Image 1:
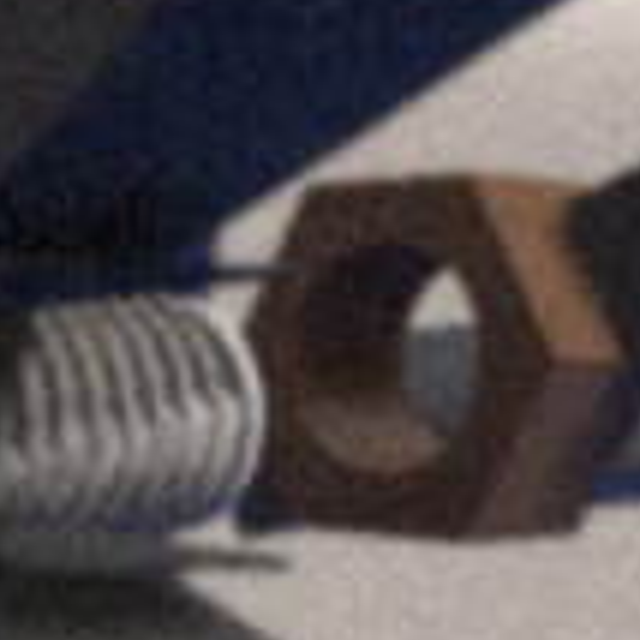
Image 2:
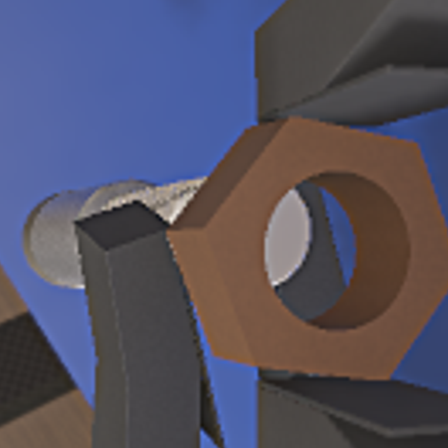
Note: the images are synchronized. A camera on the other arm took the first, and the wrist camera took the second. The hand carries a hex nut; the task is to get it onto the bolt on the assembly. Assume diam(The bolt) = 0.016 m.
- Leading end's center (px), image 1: [380, 357]
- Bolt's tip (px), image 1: [178, 415]
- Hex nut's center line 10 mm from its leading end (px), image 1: [466, 358]
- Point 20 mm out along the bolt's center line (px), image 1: [372, 413]
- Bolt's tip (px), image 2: [257, 229]
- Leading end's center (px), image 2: [289, 251]
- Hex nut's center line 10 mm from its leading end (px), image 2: [325, 250]
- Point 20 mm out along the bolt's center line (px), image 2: [319, 226]
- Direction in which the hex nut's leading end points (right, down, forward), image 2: [-0.44, 0.02, 0.90]
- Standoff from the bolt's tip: 19.0 mm
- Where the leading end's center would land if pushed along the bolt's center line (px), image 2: [234, 251]
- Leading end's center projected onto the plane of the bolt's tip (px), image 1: [195, 354]
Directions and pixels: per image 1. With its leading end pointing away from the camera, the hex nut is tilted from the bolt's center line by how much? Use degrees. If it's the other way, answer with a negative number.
0
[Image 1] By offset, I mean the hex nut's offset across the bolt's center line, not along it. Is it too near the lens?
Yes
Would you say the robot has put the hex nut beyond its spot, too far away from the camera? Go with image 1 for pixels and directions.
No
